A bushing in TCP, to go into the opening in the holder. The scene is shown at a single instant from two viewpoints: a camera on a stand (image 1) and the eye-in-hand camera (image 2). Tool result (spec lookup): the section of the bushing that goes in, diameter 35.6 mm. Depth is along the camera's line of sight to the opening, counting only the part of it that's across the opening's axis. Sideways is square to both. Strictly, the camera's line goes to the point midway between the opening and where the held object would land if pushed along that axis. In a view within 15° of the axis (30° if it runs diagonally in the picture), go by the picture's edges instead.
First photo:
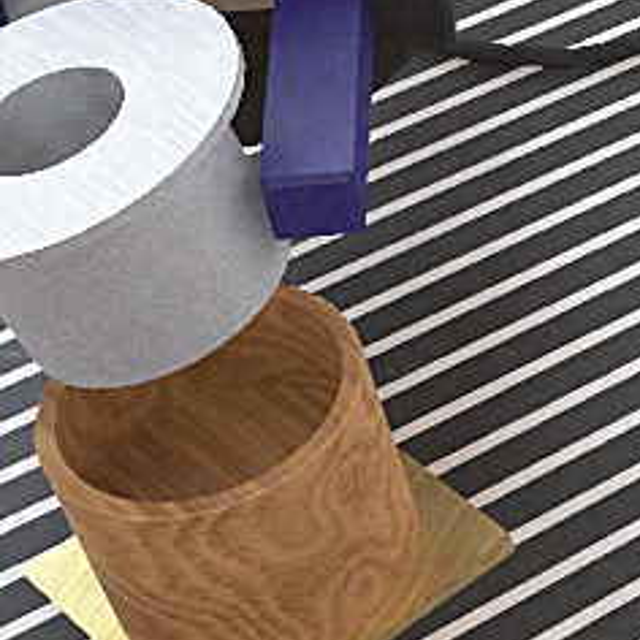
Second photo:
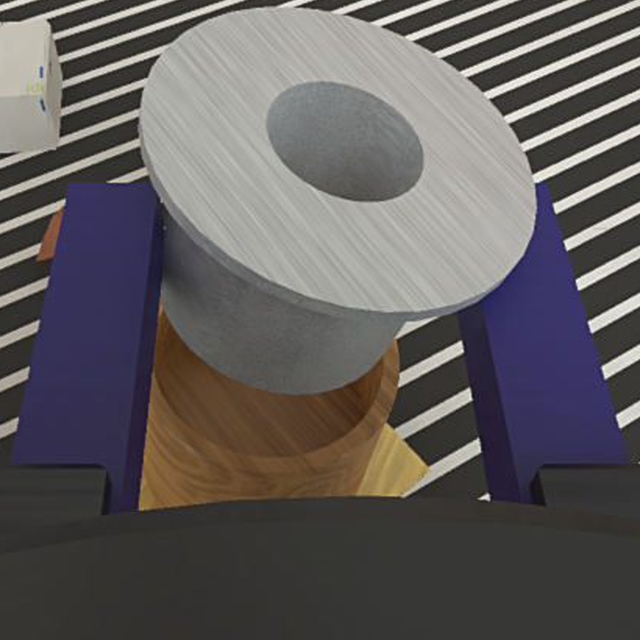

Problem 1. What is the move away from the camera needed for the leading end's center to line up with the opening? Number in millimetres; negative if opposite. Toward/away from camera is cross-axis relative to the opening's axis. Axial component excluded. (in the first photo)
-1.3
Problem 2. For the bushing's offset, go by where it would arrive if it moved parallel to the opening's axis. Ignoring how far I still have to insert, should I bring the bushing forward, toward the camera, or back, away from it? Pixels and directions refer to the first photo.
I should bring it forward.
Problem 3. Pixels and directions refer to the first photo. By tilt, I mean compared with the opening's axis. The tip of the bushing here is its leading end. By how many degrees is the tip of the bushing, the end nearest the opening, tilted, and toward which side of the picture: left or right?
9° to the right
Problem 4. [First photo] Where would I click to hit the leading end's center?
x=159, y=283
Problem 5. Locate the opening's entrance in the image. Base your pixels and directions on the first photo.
x=200, y=393
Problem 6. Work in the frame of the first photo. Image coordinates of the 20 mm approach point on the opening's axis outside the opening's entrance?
x=157, y=291
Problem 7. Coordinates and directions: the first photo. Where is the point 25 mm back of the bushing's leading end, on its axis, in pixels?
x=66, y=147
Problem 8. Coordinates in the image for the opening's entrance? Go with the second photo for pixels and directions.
x=268, y=349
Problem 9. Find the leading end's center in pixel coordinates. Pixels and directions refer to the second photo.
x=279, y=282
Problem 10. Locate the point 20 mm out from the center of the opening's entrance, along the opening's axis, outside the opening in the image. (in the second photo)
x=279, y=274
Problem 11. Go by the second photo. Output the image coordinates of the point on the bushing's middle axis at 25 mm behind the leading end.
x=333, y=166
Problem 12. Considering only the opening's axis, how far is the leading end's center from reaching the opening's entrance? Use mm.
20.0 mm
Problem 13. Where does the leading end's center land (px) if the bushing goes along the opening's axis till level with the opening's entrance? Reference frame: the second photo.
x=268, y=356
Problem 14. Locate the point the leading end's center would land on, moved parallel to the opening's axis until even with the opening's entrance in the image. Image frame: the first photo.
x=201, y=385
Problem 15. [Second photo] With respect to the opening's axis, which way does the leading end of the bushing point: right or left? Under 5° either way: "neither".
Left
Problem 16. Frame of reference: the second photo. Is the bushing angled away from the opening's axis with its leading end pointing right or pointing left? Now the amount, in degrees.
Left, 10°
